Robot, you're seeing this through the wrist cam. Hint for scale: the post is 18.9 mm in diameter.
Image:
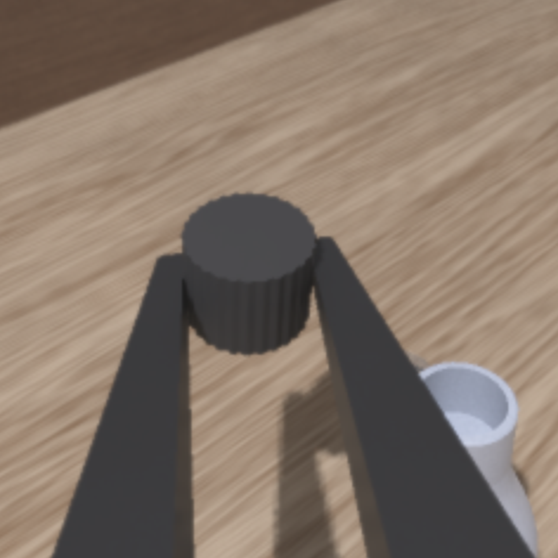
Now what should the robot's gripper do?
Tilt the held part's top 6.1° to the left and 4.9° away from the viewer, pivoting on its lower end. Move the held part 39 mm to the right and 15 mm toward the viewer. Then guide it straight on.
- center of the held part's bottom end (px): x=247, y=306
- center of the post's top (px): x=461, y=400
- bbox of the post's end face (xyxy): [407, 360, 518, 444]
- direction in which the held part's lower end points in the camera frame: [-0.01, 0.79, 0.62]
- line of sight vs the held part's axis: 43.0°
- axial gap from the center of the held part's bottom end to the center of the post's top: 8 mm
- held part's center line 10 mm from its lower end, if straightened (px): x=243, y=265
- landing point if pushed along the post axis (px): x=251, y=338
